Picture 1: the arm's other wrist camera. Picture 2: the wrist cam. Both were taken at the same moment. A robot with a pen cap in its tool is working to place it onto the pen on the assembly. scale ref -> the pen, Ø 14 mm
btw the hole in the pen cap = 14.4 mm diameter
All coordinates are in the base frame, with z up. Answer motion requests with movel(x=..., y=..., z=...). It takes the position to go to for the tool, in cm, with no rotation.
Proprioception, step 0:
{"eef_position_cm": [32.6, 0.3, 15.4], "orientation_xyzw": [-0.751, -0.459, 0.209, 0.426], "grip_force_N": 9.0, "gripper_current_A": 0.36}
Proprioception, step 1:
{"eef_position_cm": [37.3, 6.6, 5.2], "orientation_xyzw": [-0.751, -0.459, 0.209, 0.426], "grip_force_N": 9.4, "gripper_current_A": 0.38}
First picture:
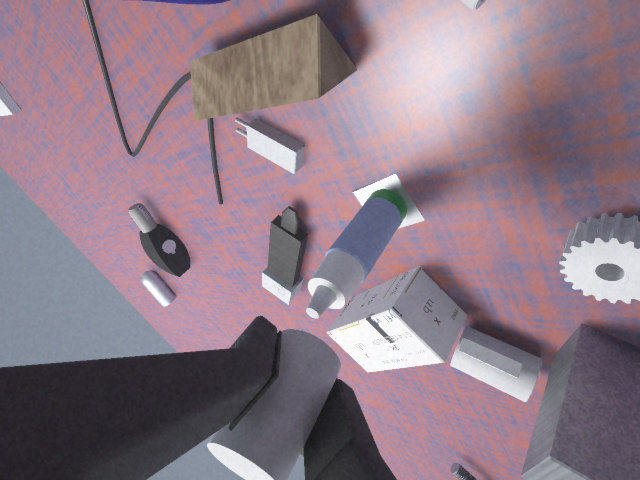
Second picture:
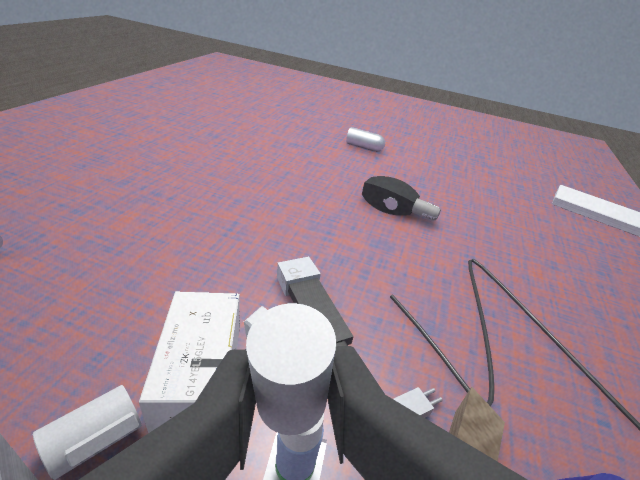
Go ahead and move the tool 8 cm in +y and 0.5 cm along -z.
movel(x=37.3, y=14.6, z=4.7)
